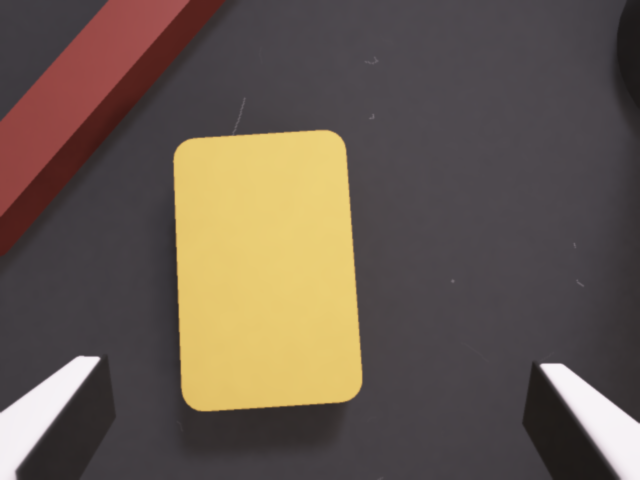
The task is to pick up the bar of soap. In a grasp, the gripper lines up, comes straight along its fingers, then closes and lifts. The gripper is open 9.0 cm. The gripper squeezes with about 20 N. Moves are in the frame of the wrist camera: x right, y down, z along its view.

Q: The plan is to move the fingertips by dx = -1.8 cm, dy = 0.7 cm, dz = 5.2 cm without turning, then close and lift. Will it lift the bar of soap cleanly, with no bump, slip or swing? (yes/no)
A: no

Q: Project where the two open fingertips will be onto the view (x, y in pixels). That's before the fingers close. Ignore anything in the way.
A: (123, 362) and (405, 366)

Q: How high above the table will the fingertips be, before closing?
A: 3.4 cm
